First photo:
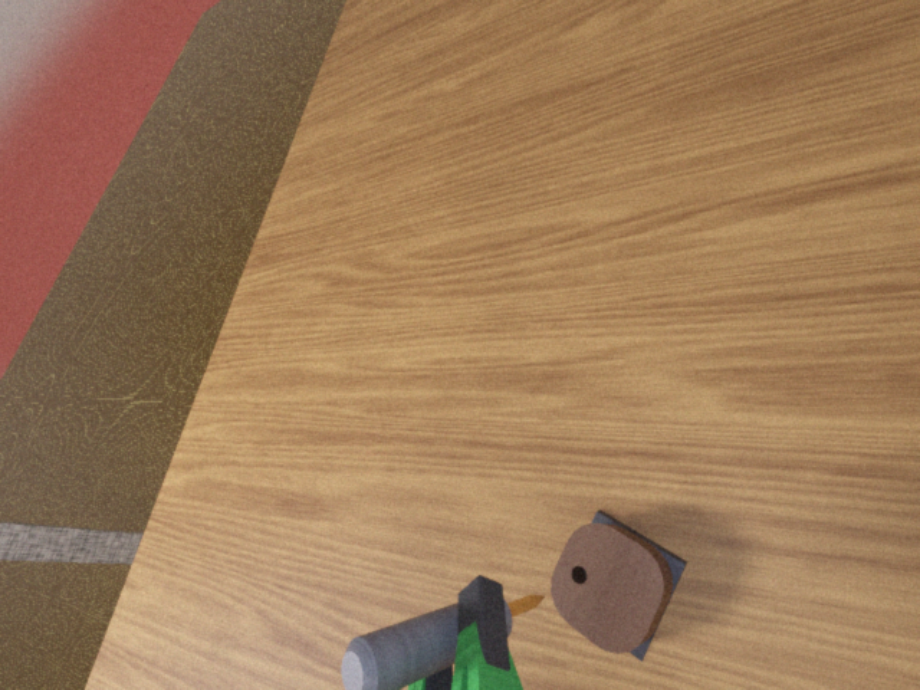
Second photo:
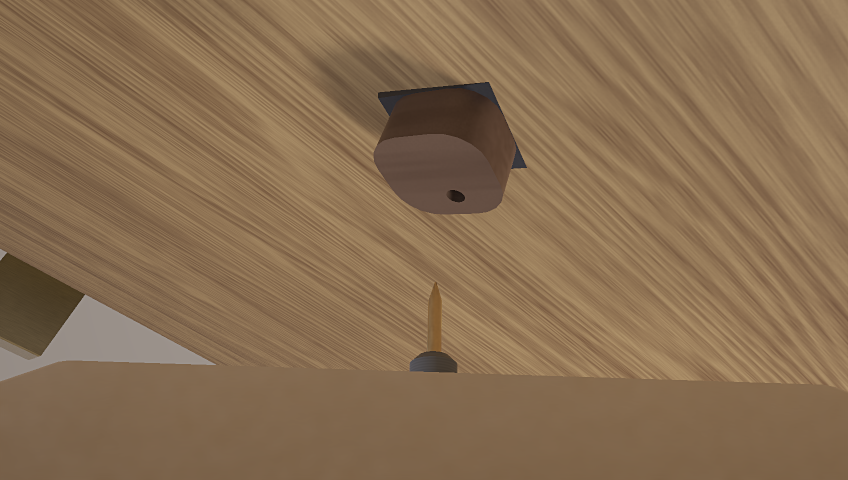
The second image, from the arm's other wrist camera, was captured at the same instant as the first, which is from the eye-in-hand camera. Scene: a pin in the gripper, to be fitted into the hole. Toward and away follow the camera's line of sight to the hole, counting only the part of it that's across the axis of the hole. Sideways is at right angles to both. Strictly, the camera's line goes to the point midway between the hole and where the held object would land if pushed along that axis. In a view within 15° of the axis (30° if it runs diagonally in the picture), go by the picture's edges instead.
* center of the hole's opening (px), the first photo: [579, 575]
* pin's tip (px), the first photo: [543, 596]
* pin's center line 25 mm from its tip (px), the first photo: [487, 619]
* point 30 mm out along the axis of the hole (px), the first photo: [545, 580]
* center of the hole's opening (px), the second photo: [455, 196]
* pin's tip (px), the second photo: [435, 282]
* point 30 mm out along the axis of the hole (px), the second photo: [425, 284]
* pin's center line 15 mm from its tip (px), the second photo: [434, 336]
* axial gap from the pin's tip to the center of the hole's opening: 30.4 mm
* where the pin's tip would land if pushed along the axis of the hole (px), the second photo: [465, 192]
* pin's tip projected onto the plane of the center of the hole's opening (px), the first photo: [578, 588]
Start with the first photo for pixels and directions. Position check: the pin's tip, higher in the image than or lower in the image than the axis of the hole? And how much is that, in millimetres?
4.0 mm lower
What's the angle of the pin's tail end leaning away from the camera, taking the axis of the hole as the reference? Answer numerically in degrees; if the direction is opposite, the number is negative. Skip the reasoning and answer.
14.3
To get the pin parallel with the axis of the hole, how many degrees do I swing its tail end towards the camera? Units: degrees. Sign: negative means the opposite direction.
14.3
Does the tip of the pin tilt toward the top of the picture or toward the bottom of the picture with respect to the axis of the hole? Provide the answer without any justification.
up
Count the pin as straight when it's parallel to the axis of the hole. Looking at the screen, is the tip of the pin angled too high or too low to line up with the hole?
Too high
